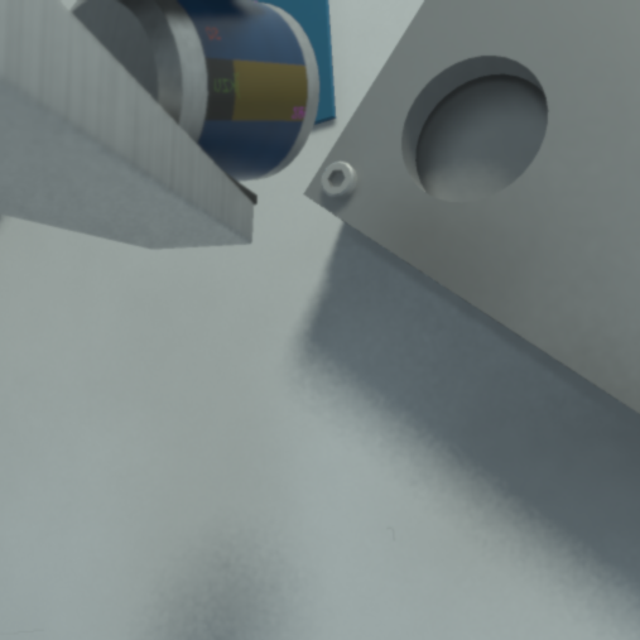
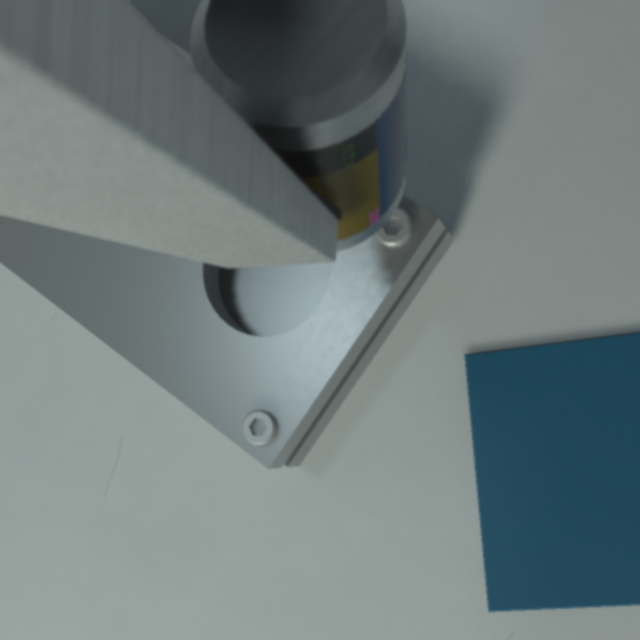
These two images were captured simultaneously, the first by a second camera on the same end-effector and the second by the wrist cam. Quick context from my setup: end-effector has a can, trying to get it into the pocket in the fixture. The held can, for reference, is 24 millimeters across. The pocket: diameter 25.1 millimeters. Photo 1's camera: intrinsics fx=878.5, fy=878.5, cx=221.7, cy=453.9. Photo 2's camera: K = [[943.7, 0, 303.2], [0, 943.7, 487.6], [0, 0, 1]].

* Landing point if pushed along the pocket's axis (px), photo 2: [378, 237]
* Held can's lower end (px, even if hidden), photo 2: [319, 184]
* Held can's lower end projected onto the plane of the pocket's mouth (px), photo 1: [355, 172]
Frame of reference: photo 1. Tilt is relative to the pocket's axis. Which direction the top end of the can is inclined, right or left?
It is inclined to the left.
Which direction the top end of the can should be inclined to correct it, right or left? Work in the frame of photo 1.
It should be inclined to the right.
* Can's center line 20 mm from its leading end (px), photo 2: [305, 89]
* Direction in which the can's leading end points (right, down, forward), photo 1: [0.66, -0.26, 0.71]
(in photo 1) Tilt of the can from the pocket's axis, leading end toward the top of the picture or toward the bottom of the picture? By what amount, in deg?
Up, 18 deg
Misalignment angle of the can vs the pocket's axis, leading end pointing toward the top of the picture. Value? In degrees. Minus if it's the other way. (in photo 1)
+18
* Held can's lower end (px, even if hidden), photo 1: [260, 94]
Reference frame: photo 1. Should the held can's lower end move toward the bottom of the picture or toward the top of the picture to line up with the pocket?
Up
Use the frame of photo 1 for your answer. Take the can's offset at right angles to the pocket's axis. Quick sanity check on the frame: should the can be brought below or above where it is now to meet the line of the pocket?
Above
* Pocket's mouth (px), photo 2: [265, 268]
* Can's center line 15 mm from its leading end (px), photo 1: [191, 92]
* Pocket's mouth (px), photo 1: [471, 129]
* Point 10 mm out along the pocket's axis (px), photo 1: [454, 106]
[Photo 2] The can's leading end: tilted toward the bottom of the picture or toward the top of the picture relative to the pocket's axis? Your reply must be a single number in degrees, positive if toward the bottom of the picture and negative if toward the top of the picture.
+18
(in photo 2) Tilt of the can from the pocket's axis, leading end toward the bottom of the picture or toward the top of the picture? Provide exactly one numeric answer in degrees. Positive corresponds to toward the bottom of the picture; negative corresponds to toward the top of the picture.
+18
